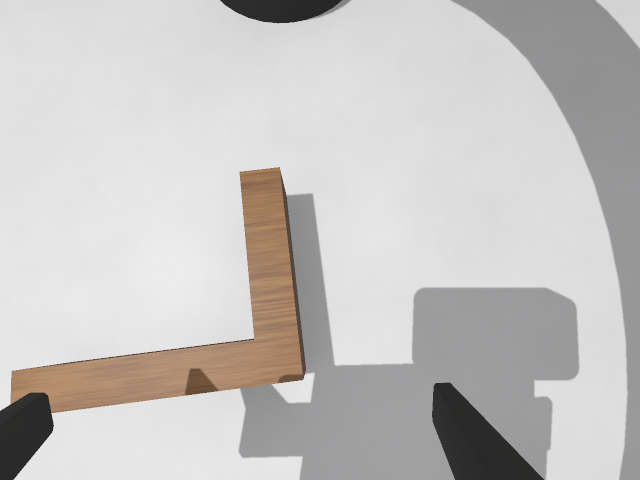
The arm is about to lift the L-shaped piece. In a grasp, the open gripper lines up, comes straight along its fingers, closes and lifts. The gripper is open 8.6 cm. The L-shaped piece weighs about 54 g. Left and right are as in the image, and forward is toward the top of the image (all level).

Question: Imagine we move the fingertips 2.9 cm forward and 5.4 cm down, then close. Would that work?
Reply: Yes
